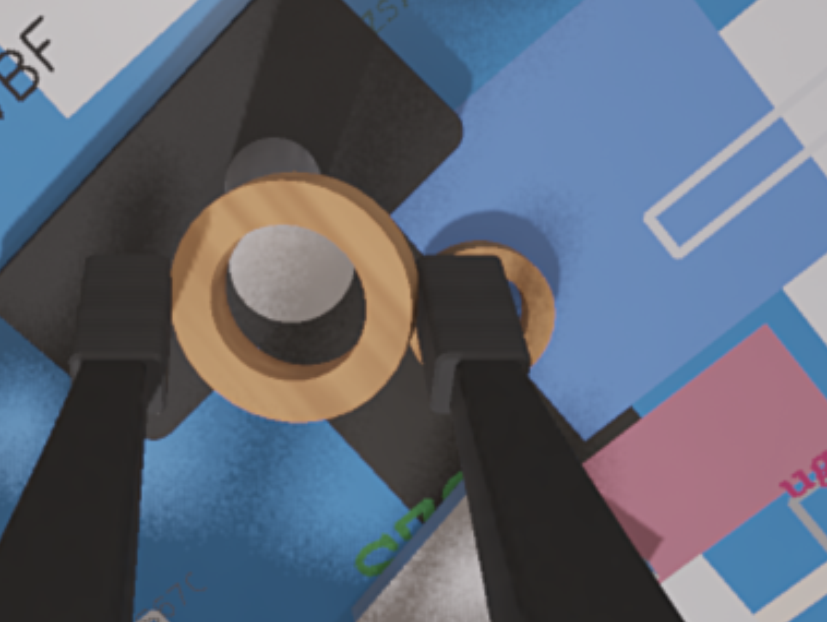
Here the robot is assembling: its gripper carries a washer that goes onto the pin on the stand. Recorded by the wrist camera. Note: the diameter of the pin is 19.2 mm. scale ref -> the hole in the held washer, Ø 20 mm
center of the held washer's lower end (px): (299, 291)
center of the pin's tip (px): (292, 262)
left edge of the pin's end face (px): (229, 262)
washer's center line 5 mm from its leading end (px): (289, 301)
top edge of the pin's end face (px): (293, 201)
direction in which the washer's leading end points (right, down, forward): [0.30, -0.26, 0.92]
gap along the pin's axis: 32.0 mm
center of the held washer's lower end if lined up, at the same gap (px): (308, 325)
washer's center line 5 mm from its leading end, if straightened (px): (302, 302)
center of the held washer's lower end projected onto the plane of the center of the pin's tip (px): (285, 232)
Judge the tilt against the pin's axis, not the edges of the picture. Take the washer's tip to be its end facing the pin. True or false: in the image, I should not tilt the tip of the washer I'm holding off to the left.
False
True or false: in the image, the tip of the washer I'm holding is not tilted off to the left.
True
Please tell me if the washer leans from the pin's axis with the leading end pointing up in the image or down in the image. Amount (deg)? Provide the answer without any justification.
down, 0.4°
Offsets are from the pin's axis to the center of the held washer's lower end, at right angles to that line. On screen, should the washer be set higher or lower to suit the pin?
lower
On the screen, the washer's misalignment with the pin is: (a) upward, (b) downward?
(a) upward
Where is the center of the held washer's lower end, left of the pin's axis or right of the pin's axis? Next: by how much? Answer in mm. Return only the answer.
left, 1.1 mm
